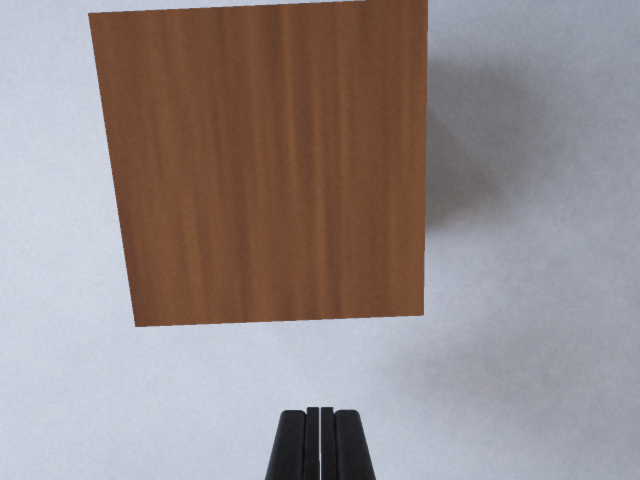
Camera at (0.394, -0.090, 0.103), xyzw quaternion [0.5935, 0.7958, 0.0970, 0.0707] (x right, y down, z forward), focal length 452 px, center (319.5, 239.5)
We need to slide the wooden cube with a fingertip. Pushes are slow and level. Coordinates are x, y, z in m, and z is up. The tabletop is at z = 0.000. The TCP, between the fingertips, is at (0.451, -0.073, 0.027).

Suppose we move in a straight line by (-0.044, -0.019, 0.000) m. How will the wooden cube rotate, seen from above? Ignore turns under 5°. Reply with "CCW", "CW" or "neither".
neither
